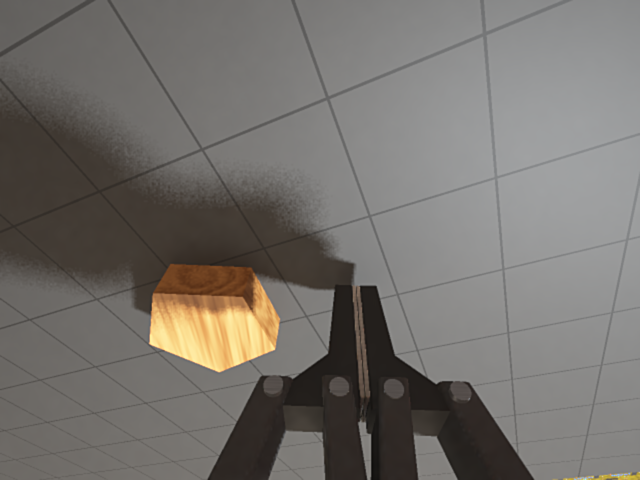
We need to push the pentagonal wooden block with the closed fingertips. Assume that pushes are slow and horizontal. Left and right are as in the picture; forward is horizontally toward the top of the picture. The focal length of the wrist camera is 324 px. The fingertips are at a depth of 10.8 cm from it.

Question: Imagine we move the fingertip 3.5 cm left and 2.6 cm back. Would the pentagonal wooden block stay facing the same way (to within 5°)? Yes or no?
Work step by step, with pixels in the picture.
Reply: The push goes from (354, 299) to (258, 344).
In the picture, it goes mostly left.
The center of mass is at (214, 318).
The push's line passes below the center of mass.
Pushing left, below the center of mass, turns it clockwise.
Answer: No

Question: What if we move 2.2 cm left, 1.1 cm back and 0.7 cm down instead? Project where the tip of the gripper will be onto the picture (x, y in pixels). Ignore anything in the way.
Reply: (292, 305)

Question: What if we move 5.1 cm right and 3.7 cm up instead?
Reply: (578, 420)

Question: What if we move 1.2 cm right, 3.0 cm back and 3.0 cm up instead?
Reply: (391, 437)

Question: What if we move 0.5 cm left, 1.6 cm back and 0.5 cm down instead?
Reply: (338, 317)

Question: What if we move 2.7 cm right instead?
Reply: (437, 300)
